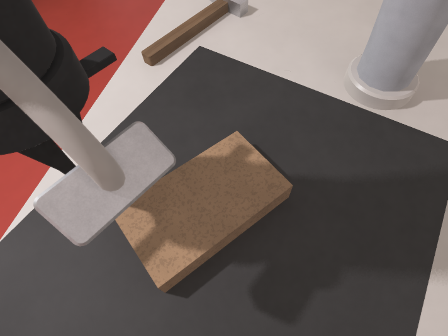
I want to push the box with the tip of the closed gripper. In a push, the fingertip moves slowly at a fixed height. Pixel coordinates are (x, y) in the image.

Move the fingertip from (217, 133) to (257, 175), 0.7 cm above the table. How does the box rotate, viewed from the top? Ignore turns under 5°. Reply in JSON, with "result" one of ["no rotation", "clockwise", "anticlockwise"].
{"result": "clockwise"}
